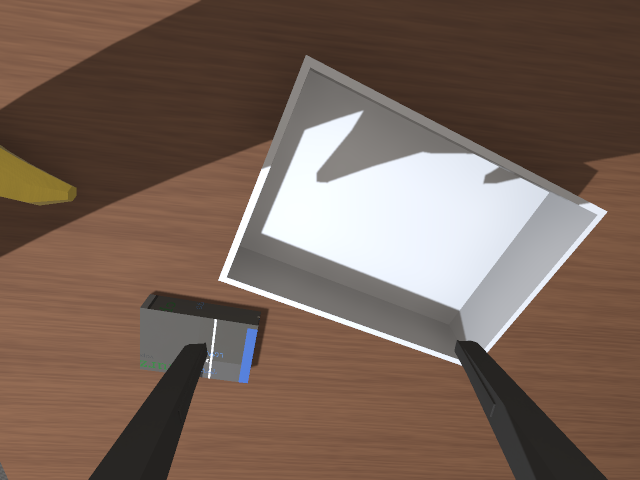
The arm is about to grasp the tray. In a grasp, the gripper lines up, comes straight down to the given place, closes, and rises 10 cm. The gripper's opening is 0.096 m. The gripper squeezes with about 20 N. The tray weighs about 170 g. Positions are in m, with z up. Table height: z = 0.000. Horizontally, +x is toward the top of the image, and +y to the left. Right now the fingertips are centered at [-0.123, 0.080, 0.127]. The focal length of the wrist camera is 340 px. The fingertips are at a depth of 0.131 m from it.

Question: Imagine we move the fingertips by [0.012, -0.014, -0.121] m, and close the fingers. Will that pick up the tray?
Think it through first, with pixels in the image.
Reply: Open fingertips: [271, 208] and [409, 208]
Their height above the table: 0.006 m
Way in: a finger hits the tray at [247, 224].
Answer: No.

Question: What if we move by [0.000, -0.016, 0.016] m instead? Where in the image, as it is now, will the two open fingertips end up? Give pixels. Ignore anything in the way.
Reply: [242, 381] and [519, 377]

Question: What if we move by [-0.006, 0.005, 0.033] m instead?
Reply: [163, 442] and [477, 435]
